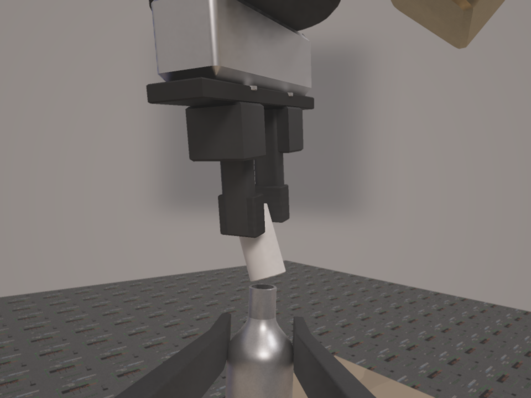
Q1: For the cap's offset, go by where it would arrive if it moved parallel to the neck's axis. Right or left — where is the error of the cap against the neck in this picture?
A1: Right
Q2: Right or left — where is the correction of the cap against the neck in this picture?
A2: Left
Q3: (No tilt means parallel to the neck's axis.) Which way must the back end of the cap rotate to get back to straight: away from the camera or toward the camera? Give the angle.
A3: Toward the camera, 7°
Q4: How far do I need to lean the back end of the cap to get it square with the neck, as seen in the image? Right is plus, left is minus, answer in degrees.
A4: 17°
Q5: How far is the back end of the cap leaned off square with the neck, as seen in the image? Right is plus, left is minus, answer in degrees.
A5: -17°
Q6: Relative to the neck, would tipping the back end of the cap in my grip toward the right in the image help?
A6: Yes
